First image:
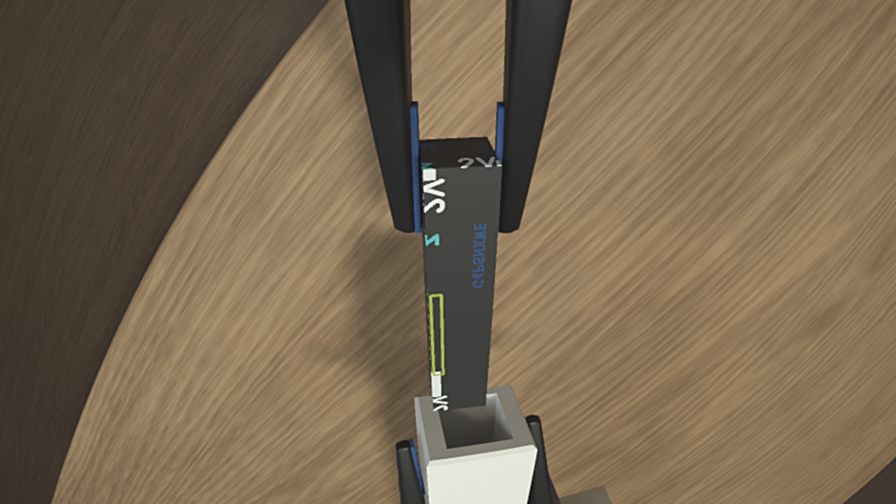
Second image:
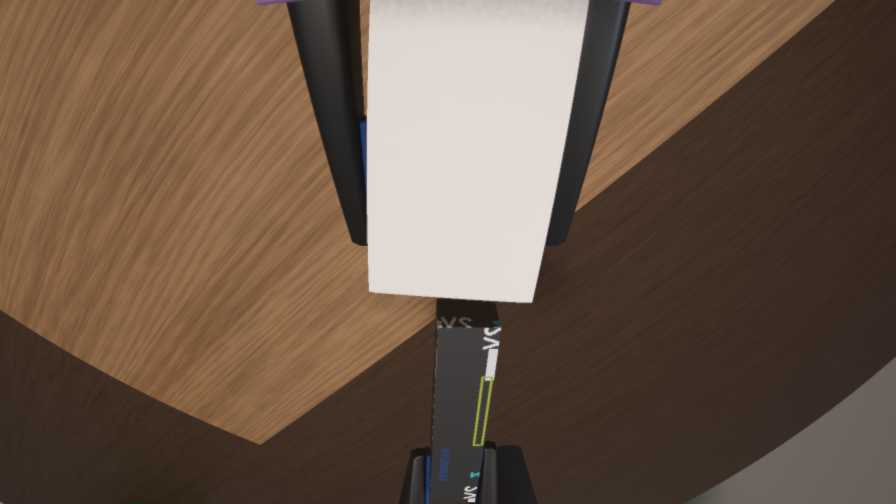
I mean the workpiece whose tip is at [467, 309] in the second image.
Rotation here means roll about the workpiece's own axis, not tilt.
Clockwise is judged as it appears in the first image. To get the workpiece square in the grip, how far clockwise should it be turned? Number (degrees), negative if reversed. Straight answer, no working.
8

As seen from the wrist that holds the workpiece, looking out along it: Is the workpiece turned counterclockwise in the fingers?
Yes

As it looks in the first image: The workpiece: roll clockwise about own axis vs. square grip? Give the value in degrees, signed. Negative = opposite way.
-8

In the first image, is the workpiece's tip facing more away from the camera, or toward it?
Away
